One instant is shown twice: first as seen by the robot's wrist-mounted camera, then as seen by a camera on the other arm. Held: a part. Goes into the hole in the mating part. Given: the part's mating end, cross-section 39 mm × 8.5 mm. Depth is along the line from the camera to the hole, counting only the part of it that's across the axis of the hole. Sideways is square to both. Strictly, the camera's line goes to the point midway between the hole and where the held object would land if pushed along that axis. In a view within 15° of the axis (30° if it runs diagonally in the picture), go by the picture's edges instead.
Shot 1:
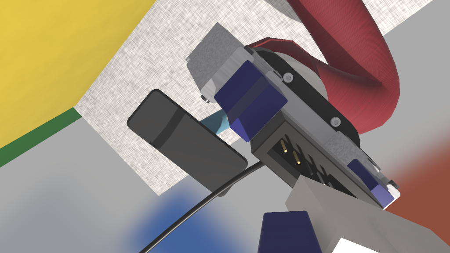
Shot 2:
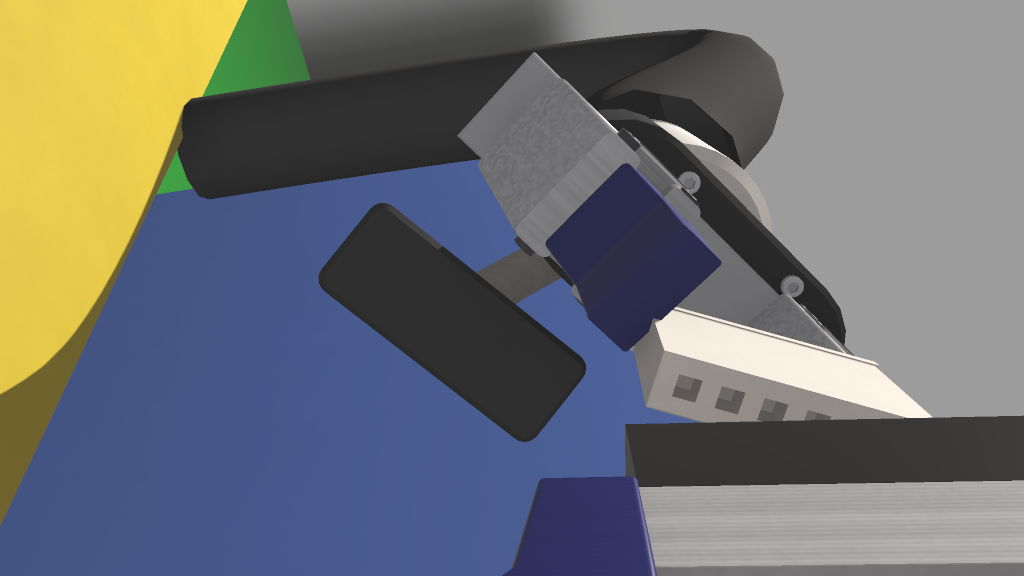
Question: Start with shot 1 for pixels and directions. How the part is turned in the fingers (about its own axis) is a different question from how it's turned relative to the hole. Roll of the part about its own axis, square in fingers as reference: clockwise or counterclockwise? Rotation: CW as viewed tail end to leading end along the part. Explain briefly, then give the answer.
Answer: Across its leading end, its midline runs from (350, 229) to (366, 202)
Square in the fingers, that would run from (358, 230) to (358, 201)
So it's rolled about 29° clockwise
Final answer: Clockwise
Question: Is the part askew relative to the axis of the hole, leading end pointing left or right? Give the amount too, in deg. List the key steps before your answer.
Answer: Leading end at (358, 216)
10 mm back along its center line: (376, 237)
If it were straight, that would be at (372, 238)
The difference has a component of 3.8 px right
At about 4.43 px/mm, that's 3.8 / 4.43 = 0.9 mm
Its tail end leans asin(0.9 / 10) = 5° that way, so its leading end points left
Final answer: Left, 5 deg
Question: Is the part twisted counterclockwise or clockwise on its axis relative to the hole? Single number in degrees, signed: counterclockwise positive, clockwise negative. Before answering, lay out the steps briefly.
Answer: Across its leading end, its midline runs from (350, 229) to (366, 202)
Matched to the hole, that would run from (346, 227) to (370, 204)
So it's rolled about 17° counterclockwise
Final answer: 17
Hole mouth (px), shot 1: (319, 181)
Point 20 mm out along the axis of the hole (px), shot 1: (335, 213)
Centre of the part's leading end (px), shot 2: (794, 418)
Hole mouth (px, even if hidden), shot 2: (843, 483)
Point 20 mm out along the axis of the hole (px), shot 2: (788, 402)
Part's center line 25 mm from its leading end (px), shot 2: (755, 361)
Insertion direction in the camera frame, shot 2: [-0.04, 0.30, -0.95]
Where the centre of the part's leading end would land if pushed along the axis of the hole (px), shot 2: (860, 520)
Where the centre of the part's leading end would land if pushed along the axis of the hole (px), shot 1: (333, 176)
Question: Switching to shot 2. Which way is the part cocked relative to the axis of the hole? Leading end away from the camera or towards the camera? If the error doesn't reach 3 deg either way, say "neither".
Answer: Towards
